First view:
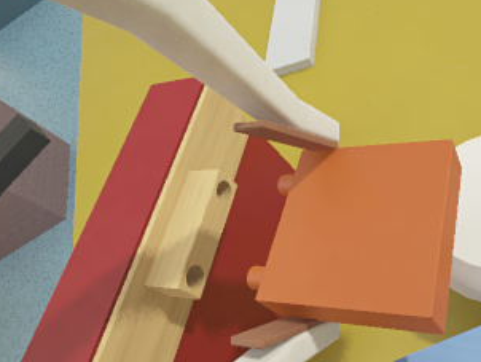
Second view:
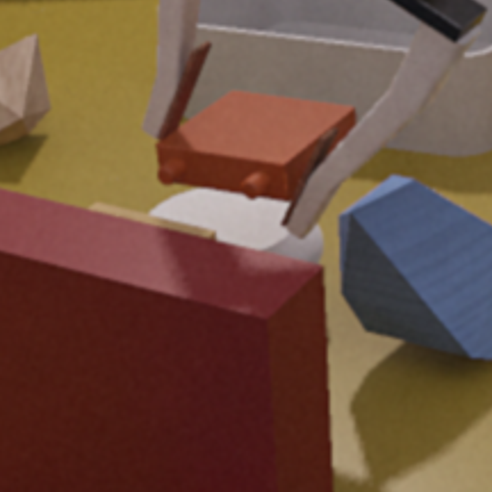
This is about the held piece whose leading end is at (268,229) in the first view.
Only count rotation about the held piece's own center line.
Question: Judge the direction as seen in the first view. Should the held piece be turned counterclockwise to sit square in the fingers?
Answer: Yes

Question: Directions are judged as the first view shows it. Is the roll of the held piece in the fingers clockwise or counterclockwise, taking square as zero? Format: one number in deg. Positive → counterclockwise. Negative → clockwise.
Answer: -29

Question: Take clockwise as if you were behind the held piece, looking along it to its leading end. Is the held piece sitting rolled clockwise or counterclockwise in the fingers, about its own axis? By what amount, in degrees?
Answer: Clockwise, 29°
